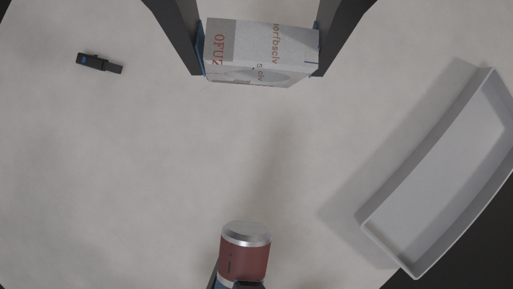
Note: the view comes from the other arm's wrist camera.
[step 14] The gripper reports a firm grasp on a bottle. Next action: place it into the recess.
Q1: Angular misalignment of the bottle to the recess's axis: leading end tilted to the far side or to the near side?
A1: near side
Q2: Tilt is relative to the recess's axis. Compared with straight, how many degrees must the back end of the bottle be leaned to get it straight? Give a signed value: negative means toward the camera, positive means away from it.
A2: -4°
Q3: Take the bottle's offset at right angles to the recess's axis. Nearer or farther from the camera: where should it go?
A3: nearer
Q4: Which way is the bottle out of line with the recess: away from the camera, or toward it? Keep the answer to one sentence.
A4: It is out of line away from the camera.
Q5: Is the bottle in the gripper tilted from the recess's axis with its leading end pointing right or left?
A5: right
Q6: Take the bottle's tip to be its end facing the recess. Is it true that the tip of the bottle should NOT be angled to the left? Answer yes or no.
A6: no
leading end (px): [247, 227]
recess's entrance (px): [256, 78]
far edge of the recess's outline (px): [256, 84]
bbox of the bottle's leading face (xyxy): [227, 219, 268, 235]
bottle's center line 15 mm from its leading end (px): [243, 257]
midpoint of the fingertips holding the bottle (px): [242, 267]
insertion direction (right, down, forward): [0.06, -1.00, -0.03]
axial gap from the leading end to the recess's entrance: 62.1 mm
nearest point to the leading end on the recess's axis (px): [247, 232]
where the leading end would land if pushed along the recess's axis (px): [256, 81]
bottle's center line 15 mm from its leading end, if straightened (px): [245, 258]
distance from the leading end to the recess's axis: 7.6 mm
